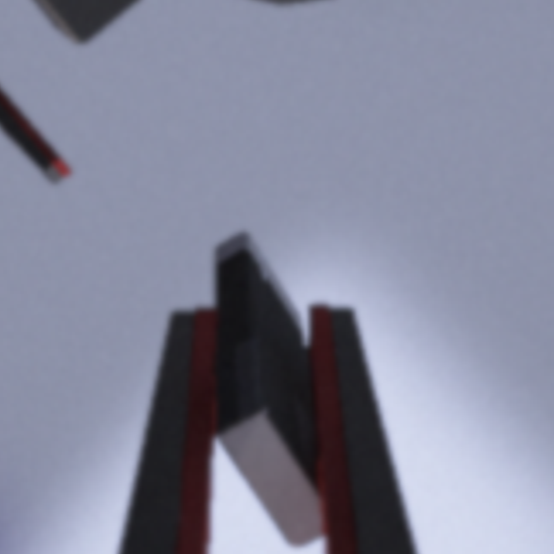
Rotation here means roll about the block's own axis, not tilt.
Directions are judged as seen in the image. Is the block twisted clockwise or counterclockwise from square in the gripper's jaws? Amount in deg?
29° counterclockwise
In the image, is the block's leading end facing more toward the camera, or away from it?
away
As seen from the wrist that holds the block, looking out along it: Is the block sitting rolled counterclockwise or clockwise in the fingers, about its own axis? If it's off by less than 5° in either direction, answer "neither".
counterclockwise
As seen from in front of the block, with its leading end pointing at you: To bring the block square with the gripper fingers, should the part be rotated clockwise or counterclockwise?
counterclockwise
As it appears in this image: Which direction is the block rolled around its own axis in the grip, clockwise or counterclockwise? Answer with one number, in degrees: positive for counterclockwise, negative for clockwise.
29
